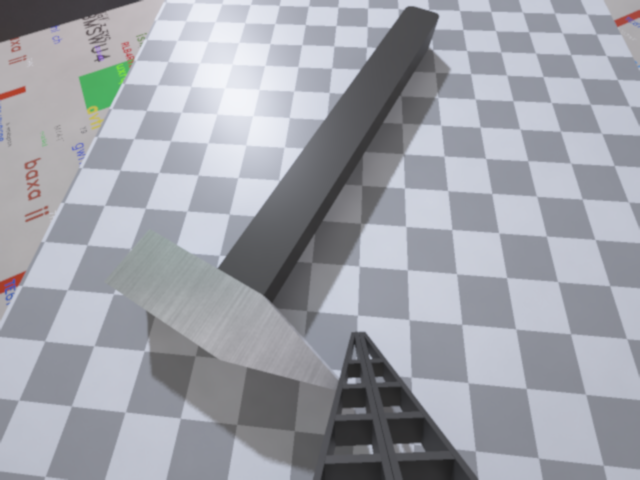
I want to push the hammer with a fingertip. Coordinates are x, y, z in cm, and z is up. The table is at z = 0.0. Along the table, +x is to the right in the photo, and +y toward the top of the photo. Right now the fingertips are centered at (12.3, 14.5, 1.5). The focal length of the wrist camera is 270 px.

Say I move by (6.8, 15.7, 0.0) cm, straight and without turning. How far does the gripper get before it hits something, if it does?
All the way
